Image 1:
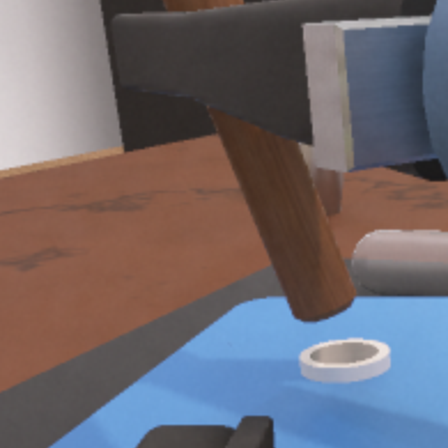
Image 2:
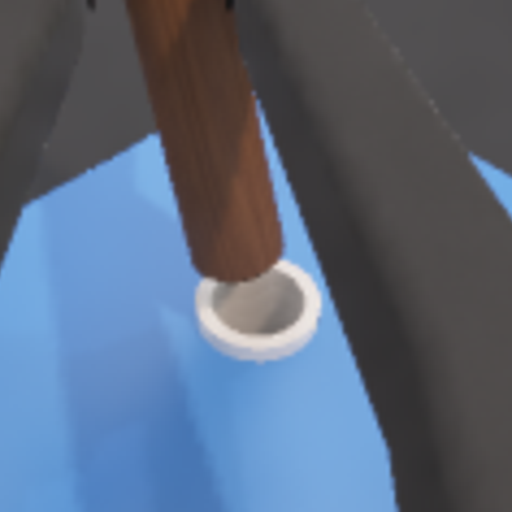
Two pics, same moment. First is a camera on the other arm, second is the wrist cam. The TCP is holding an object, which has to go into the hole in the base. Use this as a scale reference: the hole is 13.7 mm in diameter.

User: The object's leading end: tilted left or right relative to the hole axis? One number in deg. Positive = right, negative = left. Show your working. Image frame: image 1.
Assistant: Leading end at (328, 312)
50 mm back along its center line: (226, 58)
If it were straight, that would be at (301, 43)
The difference has a component of 77.3 px left
At about 5.67 px/mm, that's 77.3 / 5.67 = 13.6 mm
Its rear end leans asin(13.6 / 50) = 16° that way, so its leading end points right
=> 16

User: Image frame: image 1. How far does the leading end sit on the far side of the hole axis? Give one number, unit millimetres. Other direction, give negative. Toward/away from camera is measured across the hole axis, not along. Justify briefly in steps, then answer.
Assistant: Image 1: leading end at (328, 312), hole at (344, 353)
Image 2: leading end at (240, 260), hole at (258, 300)
Let g be the gap along the axis, d the offset away from image 1's camera, and s the offset to the right in image 1
s ≈ -2.5 mm
In image 1 it looks 8.1 mm out along the axis: 0.95 g + 0.31 d = 8.1
In image 2 it looks 5.3 mm out along the axis: 0.64 g + 0.7 d - 0.3 s = 5.3
Solving: g = 9.1 mm, d = -1.8 mm
=> -1.8

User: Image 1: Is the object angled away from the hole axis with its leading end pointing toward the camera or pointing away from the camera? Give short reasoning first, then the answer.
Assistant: If it were straight, the object would be seen about 74° from end-on
It's seen about 78° from end-on
Its rear end leans 78 - 74 = 4° away from the camera, so its leading end points toward the camera
=> toward

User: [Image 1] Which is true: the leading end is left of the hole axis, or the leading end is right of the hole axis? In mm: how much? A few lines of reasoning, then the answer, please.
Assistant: Leading end at (328, 312), hole at (344, 353)
Gap along the axis ≈ 9.1 mm
Pushed straight in, it lands at (332, 356)
Its miss has a component of 12.5 px left
Scale that way ≈ 5.08 px/mm
Offset = 12.5 / 5.08 = 2.5 mm
=> left, 2.5 mm
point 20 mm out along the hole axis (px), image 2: (266, 204)
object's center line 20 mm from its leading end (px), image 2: (212, 142)
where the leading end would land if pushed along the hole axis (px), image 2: (237, 302)
